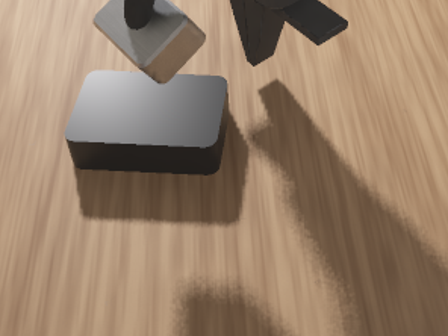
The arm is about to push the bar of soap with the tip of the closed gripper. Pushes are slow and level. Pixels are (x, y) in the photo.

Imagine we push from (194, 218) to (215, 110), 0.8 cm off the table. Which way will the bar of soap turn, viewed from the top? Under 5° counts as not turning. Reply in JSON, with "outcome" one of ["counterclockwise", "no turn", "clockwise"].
{"outcome": "counterclockwise"}
